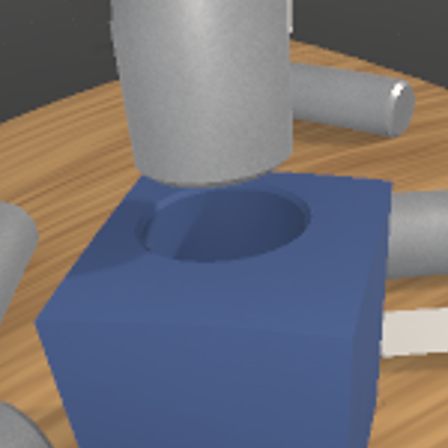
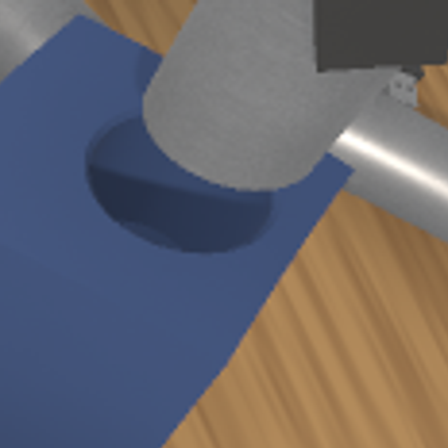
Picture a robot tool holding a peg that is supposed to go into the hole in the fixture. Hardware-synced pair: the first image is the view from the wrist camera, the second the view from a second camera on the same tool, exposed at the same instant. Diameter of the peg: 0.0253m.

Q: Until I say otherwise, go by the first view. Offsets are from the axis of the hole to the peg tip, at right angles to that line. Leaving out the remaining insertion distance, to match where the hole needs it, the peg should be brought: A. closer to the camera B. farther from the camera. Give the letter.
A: A
